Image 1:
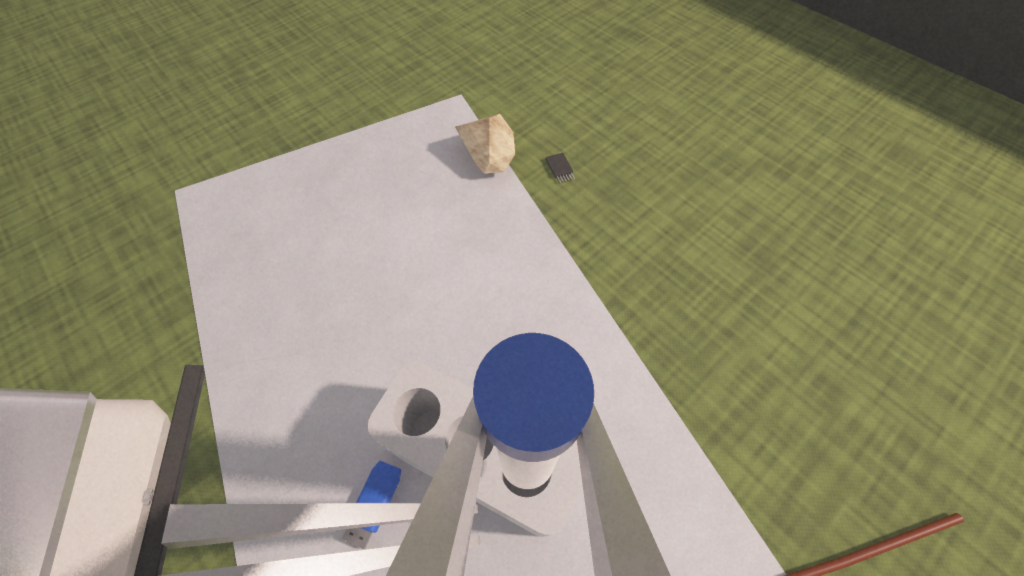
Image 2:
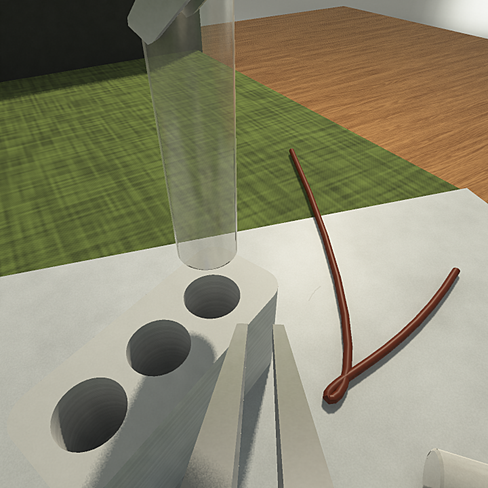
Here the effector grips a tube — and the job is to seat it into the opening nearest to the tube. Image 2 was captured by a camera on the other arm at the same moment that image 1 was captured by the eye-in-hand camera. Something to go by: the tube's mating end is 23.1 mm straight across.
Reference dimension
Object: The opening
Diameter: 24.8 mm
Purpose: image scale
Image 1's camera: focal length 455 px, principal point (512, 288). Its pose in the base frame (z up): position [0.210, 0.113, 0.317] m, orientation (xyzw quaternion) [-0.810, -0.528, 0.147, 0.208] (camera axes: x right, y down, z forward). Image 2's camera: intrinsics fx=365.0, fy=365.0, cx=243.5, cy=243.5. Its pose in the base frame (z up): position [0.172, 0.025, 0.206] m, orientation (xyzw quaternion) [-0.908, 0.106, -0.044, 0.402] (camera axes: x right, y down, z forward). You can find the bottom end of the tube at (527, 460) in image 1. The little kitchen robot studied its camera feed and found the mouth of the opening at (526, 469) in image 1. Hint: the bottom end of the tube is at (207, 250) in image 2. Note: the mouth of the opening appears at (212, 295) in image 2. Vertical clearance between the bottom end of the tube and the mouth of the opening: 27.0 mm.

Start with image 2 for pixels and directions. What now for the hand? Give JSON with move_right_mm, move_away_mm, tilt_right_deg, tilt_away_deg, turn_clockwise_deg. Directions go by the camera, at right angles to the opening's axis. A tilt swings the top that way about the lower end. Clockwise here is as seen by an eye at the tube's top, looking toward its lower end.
{"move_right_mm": -0.1, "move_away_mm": -0.1, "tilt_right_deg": 0, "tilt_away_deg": 0, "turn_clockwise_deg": 0}
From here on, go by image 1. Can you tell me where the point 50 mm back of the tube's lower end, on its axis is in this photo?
(529, 436)
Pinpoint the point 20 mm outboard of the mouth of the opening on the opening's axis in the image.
(526, 462)
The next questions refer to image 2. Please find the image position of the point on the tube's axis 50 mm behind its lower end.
(196, 126)
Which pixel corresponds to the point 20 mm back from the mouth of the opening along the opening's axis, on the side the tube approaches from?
(208, 263)
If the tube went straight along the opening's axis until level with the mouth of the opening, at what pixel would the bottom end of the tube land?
(212, 295)
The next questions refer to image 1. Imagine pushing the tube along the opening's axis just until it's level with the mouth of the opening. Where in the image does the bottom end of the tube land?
(526, 469)
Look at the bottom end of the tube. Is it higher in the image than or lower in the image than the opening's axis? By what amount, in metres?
0.000 m
